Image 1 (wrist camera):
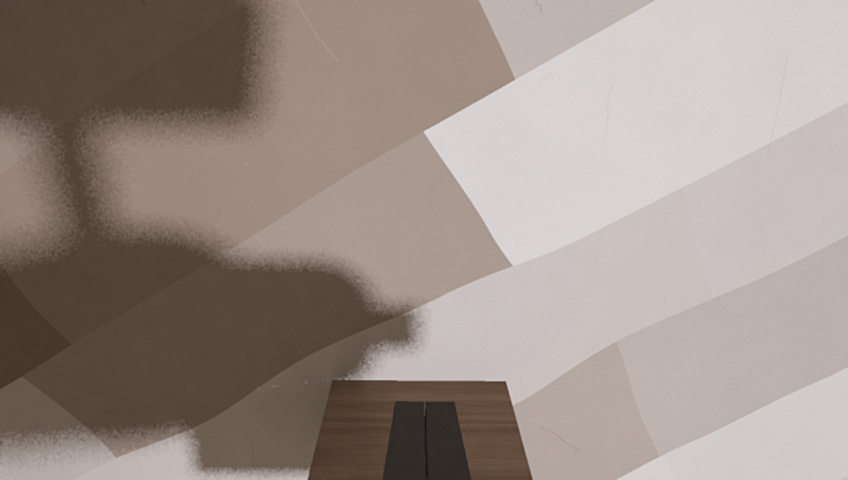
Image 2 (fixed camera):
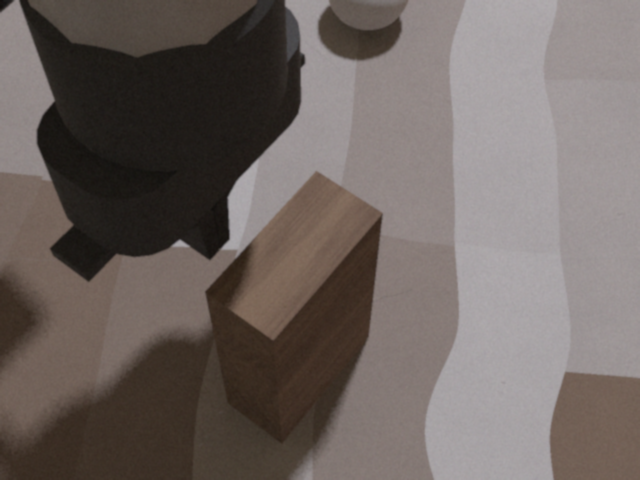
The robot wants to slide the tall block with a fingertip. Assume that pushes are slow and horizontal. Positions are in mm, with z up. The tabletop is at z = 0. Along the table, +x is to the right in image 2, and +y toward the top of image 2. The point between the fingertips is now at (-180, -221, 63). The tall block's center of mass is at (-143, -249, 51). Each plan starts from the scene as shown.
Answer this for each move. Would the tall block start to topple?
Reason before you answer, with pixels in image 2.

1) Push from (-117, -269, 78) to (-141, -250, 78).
Center of mass: (297, 317)
Path: (373, 334) to (302, 286)
The push is 78 mm up, and the edge of the base is 14 mm past the center of mass.
Tipping takes table friction over about 0.2, and most tables have more.
Answer: Yes.

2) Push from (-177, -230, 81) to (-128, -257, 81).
Center of mass: (297, 317)
Path: (204, 235) to (339, 301)
The push is 81 mm up, and the edge of the base is 15 mm past the center of mass.
Tipping takes table friction over about 0.2, and most tables have more.
Answer: Yes.
